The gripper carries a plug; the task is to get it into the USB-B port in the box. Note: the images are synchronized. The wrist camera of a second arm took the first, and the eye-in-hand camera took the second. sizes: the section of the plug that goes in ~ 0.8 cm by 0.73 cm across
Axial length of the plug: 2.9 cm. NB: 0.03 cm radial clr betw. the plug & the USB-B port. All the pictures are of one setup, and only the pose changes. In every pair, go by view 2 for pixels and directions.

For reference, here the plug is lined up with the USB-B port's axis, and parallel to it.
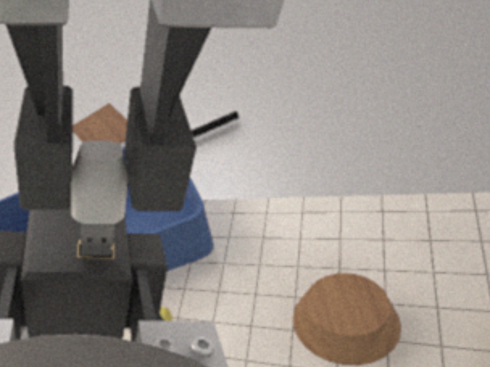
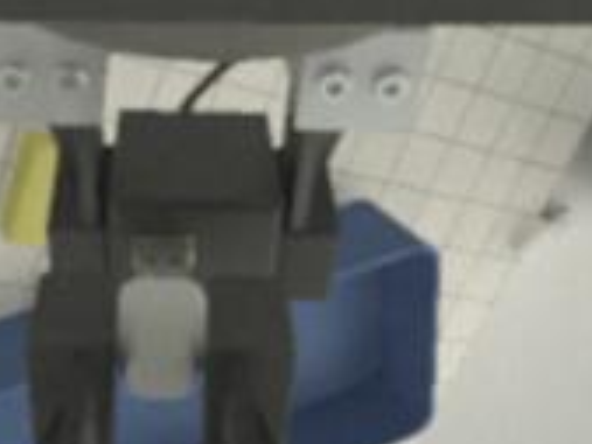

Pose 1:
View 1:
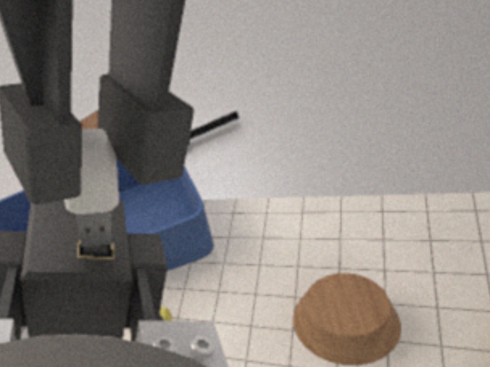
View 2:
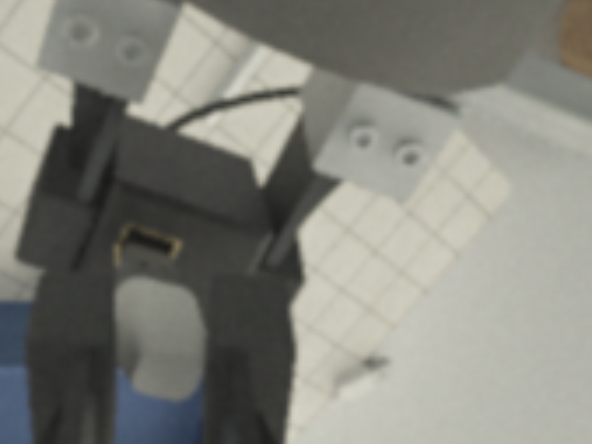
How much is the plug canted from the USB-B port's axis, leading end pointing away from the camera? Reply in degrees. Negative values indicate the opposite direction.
-3
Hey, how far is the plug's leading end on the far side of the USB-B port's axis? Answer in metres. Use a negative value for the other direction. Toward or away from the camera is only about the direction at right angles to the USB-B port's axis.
0.001
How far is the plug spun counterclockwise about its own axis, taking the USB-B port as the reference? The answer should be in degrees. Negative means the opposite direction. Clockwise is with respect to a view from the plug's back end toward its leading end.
0
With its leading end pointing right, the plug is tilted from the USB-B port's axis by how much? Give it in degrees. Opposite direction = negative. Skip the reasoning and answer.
-7

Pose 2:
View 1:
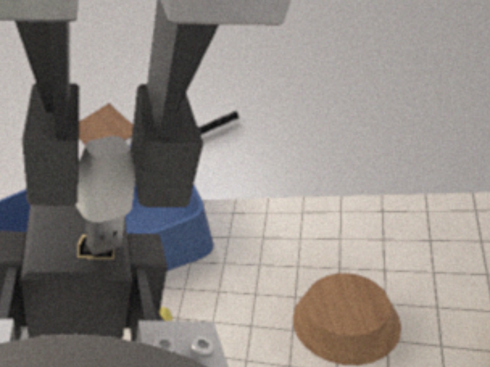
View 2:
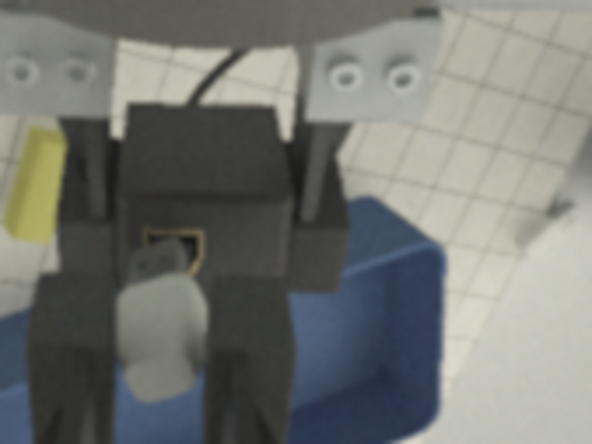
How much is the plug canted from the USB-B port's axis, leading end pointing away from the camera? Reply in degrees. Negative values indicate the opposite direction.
0
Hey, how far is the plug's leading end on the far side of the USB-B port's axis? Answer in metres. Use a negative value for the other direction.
0.001
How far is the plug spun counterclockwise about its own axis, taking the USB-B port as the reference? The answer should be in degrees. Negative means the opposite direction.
23
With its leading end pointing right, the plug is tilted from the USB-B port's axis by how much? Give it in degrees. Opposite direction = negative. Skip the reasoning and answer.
0

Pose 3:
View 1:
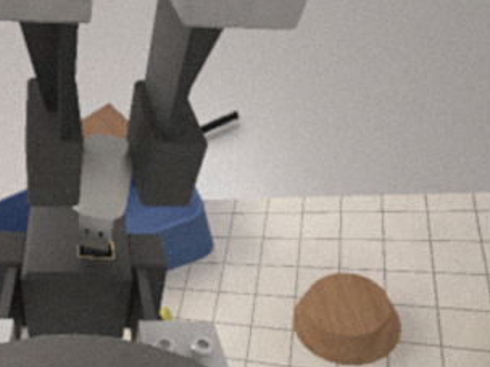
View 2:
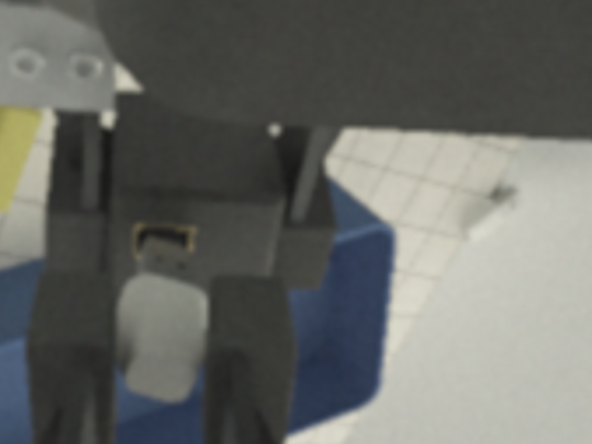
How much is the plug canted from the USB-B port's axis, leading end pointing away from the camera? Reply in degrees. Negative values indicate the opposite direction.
3
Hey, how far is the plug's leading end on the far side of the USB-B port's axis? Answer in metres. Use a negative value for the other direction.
0.002
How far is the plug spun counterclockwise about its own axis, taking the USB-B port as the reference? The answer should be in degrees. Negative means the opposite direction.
-14
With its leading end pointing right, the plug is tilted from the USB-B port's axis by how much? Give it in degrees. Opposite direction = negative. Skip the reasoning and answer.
2
